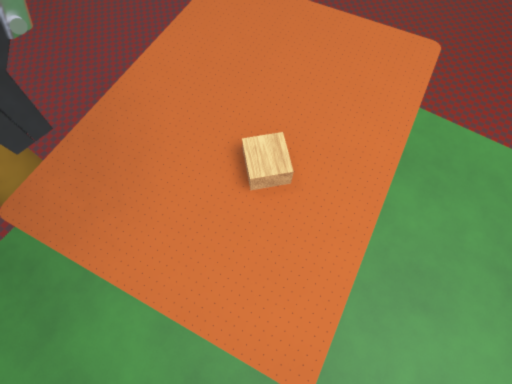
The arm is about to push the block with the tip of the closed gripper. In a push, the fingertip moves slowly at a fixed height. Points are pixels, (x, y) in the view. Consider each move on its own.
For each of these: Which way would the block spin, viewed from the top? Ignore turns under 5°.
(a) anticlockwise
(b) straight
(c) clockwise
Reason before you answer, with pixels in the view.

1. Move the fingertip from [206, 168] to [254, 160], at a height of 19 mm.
Center of mass: [266, 161]
Looking along the push, its line passes 1 mm left of the center of mass.
That leaves almost no lever to turn it.
Answer: b

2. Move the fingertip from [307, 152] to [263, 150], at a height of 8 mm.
Center of mass: [266, 161]
Looking along the push, its line passes 18 mm right of the center of mass.
Pushing on the right turns it counterclockwise.
Answer: a
